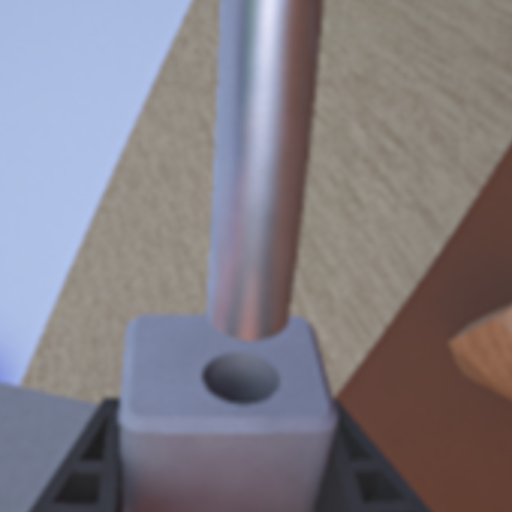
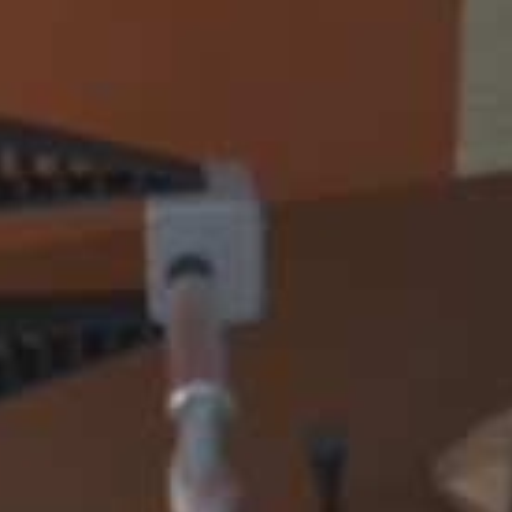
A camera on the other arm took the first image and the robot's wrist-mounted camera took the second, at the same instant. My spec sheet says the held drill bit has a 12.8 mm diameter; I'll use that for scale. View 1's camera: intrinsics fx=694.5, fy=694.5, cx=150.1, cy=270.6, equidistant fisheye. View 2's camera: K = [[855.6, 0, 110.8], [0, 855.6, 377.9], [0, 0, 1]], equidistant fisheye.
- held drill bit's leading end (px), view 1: (247, 321)
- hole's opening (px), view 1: (241, 377)
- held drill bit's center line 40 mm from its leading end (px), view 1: (268, 68)
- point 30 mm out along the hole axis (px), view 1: (256, 217)
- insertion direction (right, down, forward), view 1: [0.00, 0.84, 0.55]
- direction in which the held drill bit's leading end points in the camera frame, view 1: [0.00, 0.84, 0.54]
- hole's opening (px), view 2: (190, 276)
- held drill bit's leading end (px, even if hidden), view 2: (192, 294)
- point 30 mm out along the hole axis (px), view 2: (194, 327)
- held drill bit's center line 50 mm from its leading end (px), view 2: (200, 398)
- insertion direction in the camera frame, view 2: [0.05, -0.50, 0.86]
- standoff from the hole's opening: 11.7 mm
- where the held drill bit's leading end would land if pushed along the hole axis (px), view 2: (190, 276)
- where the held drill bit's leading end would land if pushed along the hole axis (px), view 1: (241, 377)
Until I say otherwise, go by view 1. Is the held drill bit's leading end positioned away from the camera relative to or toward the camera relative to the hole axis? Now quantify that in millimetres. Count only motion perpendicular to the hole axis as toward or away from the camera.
0.0 mm
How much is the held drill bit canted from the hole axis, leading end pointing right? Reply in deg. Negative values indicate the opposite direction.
0
